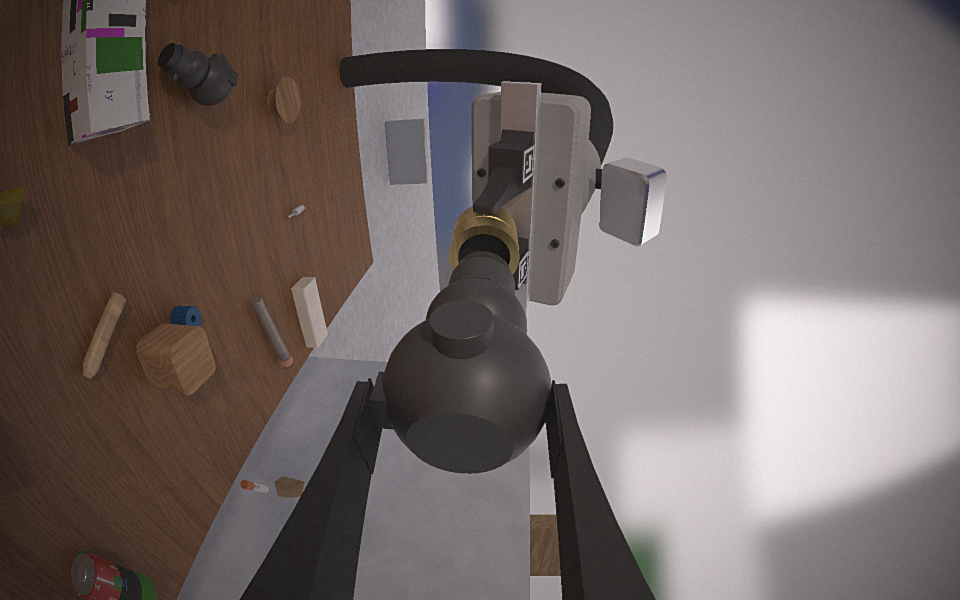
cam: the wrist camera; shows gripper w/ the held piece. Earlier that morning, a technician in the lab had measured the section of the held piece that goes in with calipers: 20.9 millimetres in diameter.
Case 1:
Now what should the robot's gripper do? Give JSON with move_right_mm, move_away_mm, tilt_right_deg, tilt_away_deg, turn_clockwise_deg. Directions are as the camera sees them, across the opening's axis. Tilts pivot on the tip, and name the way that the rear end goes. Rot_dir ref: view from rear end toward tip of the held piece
{"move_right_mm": -0.1, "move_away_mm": -0.4, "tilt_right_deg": 3, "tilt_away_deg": 0, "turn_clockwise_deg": 0}
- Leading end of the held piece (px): (483,274)
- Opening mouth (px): (484,257)
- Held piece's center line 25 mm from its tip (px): (478,314)
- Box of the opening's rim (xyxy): [458, 234, 510, 279]
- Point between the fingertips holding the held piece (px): (462,402)
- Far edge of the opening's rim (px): (483,279)
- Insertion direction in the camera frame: [0.00, -0.57, 0.82]
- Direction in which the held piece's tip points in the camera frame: [0.05, -0.56, 0.82]
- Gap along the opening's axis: 12.5 mm
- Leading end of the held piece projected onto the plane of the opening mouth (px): (484,258)
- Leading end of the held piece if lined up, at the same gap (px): (483,273)
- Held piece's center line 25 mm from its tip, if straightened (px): (482,314)
